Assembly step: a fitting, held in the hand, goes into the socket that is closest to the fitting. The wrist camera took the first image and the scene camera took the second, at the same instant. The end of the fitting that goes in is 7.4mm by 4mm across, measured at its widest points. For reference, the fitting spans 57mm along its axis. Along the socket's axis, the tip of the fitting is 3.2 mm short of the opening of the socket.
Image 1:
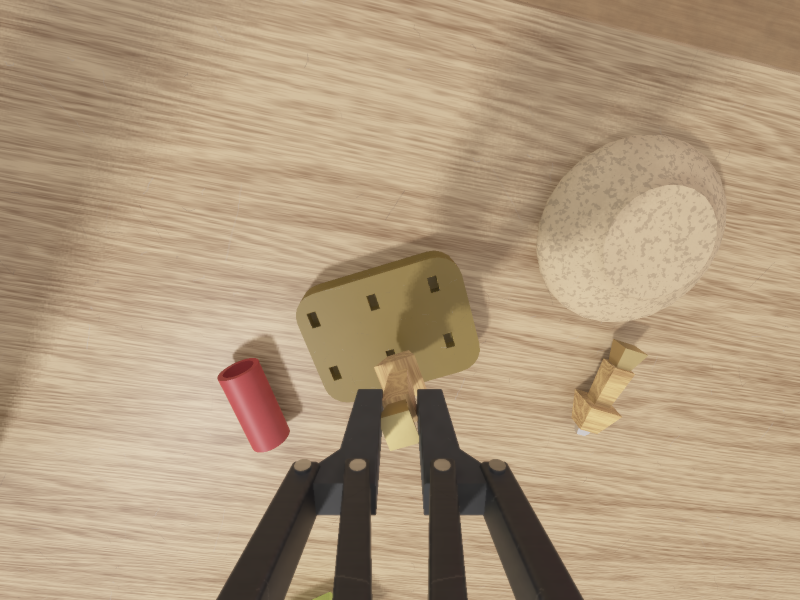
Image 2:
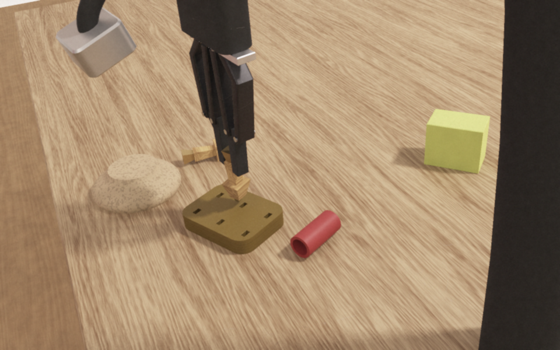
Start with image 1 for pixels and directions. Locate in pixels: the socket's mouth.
[391, 357]

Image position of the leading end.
[401, 358]

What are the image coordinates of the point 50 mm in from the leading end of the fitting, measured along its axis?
[399, 418]

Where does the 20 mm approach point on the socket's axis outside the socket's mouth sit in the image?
[393, 378]

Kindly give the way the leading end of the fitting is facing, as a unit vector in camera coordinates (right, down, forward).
[0.02, -0.29, 0.96]

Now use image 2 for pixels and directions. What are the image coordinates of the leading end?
[239, 200]

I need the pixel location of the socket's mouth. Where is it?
[243, 204]

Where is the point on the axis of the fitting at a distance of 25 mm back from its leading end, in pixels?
[235, 178]

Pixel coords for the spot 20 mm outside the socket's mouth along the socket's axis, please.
[240, 186]

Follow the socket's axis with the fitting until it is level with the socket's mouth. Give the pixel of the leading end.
[239, 203]

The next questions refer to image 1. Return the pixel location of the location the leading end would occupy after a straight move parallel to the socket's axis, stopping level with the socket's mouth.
[401, 354]

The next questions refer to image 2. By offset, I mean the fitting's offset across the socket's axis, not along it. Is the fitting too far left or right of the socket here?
left

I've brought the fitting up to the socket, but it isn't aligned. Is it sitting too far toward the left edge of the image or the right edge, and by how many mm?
The left edge, 3.1 mm

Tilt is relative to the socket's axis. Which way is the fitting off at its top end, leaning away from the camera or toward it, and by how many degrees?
Toward the camera, 5°

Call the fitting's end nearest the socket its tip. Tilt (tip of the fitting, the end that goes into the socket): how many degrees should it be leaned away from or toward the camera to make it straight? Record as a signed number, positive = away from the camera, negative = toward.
-5°

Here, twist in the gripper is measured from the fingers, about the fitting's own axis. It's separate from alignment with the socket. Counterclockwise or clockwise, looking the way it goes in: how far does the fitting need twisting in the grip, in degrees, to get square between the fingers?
clockwise, 19 degrees

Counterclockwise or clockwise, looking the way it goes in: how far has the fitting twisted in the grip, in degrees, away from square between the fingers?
counterclockwise, 19 degrees

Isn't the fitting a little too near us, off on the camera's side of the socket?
No

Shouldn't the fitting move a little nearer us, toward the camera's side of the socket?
Yes

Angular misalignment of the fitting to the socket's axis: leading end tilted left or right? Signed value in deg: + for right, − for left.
0
